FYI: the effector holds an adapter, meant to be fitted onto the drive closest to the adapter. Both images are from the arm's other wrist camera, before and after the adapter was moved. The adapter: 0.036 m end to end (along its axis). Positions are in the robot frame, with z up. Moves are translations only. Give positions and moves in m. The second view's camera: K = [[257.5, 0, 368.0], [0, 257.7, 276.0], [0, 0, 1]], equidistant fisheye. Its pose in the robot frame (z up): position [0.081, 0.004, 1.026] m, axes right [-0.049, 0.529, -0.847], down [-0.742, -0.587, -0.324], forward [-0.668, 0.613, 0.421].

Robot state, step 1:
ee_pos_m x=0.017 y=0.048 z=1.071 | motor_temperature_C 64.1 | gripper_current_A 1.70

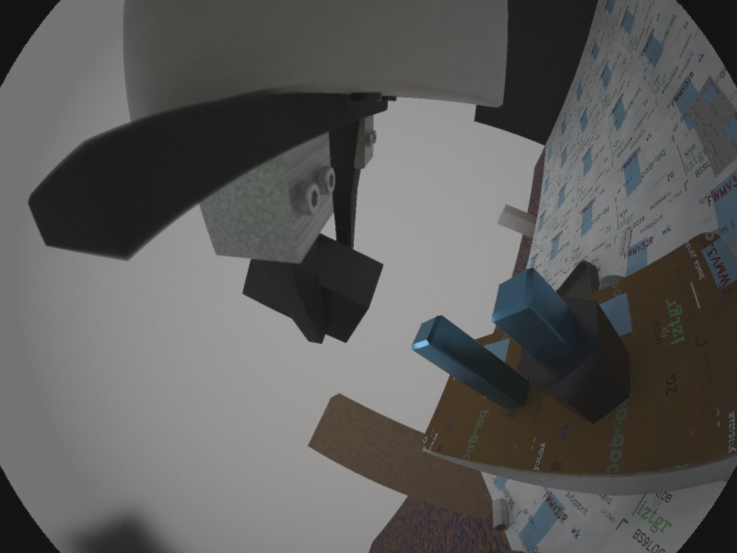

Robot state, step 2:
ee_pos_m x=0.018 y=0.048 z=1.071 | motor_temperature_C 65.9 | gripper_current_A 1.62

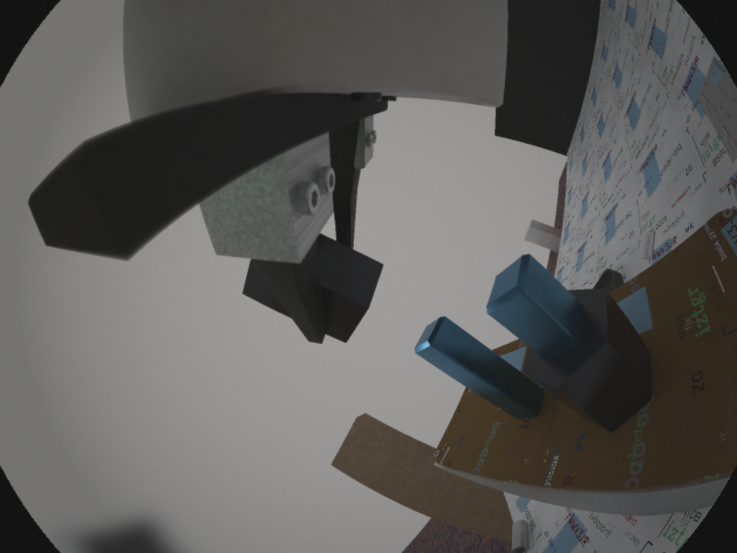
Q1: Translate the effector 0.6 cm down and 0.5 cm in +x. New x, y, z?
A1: x=0.023 y=0.048 z=1.065
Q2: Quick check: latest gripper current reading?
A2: 1.62 A
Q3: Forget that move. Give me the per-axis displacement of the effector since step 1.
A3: x=0.001 y=0.000 z=0.000
